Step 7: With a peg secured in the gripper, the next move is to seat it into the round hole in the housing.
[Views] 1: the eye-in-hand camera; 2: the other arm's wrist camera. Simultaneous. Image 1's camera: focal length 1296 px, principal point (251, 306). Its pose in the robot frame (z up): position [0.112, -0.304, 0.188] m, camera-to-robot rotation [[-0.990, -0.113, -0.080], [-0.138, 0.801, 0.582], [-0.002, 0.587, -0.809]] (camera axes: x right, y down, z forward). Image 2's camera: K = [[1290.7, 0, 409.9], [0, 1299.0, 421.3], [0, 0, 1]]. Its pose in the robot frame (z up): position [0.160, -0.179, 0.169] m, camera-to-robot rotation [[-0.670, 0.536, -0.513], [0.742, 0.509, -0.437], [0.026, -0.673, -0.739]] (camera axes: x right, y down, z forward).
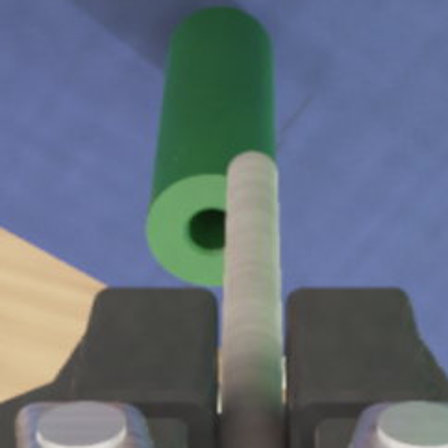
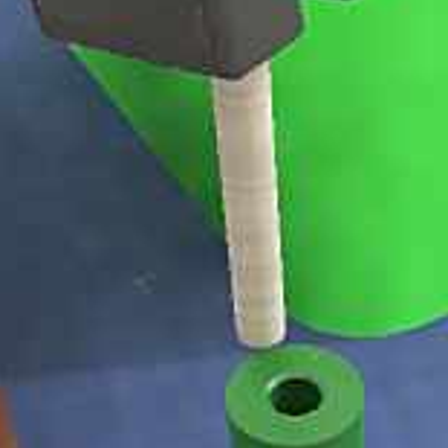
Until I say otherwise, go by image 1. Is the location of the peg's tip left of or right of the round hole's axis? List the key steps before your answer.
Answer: Tip at (252, 172), round hole at (212, 231)
Gap along the axis ≈ 0.7 mm
Pushed straight in, it lands at (252, 168)
Its miss has a component of 38.6 px right
Scale that way ≈ 10.8 px/mm
Offset = 38.6 / 10.8 = 3.6 mm
Answer: right
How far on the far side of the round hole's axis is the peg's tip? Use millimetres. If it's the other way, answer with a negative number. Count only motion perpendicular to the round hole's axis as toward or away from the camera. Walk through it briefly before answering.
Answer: Image 1: tip at (252, 172), round hole at (212, 231)
Image 2: tip at (261, 333), round hole at (294, 393)
Let g be the gap along the axis, d the offset away from image 1's camera, and s the offset to the right in image 1
s ≈ 3.6 mm
In image 1 it looks -5.6 mm out along the axis: 0.54 g + 0.84 d - 0.02 s = -5.6
In image 2 it looks 5.7 mm out along the axis: 0.69 g - 0.48 d + 0.54 s = 5.7
Solving: g = 0.6 mm, d = -7.0 mm
Answer: -7.0
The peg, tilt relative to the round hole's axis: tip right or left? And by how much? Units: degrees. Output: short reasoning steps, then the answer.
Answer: Tip at (252, 172)
30 mm back along its center line: (252, 383)
If it were straight, that would be at (252, 383)
The difference has a component of 0.0 px right
At about 13.91 px/mm, that's 0.0 / 13.91 = 0.0 mm
Its back end leans asin(0.0 / 30) = 0° that way
Answer: 0°
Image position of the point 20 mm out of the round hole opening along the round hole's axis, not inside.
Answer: (205, 365)
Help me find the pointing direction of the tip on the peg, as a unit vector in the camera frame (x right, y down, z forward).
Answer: [0.00, -0.59, 0.81]
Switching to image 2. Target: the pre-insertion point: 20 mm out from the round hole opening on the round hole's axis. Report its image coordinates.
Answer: (284, 215)
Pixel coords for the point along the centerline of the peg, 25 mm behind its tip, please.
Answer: (242, 100)
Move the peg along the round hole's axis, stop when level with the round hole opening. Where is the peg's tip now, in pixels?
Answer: (261, 338)
